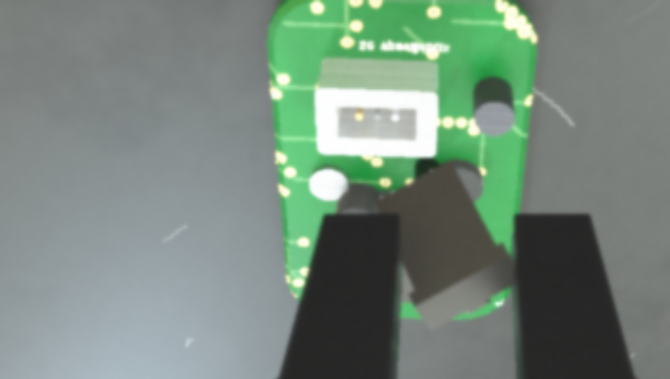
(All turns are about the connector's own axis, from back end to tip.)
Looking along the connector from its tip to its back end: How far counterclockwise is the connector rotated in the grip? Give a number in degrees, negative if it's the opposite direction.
-20
